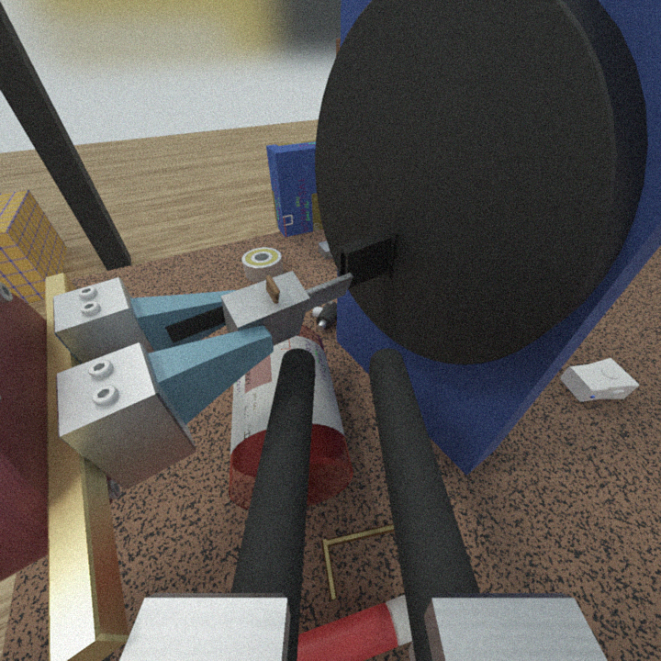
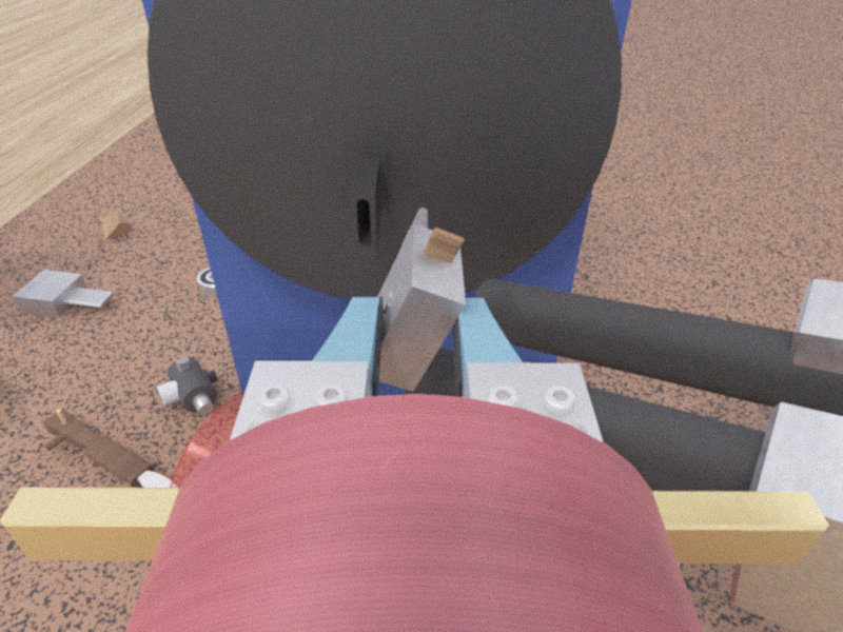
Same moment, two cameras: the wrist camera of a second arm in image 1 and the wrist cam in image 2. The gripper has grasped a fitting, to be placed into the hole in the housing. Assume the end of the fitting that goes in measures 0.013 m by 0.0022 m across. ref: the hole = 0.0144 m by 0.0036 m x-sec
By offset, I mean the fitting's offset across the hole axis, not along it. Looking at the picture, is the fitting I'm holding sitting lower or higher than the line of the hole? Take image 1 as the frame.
lower
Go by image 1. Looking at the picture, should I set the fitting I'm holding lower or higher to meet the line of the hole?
higher
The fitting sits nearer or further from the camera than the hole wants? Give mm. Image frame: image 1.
Nearer, 12.6 mm.
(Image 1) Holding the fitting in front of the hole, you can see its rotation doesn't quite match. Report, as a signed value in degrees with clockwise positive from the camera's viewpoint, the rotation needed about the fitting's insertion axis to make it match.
-23 degrees
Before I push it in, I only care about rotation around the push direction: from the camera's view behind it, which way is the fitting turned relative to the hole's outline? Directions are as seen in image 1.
Clockwise
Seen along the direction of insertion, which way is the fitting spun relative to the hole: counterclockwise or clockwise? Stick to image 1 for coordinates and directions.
It's spun clockwise.
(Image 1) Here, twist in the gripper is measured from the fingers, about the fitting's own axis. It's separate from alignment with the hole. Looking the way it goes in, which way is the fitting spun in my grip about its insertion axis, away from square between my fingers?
Clockwise
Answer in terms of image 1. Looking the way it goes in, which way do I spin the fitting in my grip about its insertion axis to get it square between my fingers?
Counterclockwise
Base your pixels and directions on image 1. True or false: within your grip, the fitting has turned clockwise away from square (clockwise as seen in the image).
True
